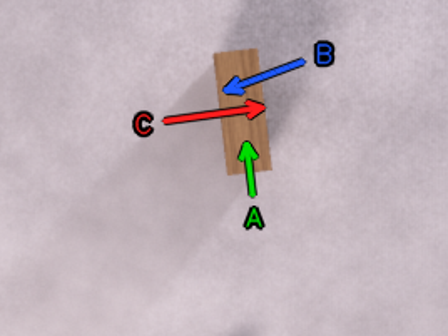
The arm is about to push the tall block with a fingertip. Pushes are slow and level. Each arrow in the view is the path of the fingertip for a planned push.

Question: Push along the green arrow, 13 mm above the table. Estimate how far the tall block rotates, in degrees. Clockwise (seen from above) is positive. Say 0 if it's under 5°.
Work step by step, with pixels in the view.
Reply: The push goes from (252, 194) to (246, 144).
In the view, it goes mostly up.
The center of mass is at (242, 109).
The push's line passes through the center of mass.
Pushing up, through the center of mass, slides it with almost no turn.
Answer: 0
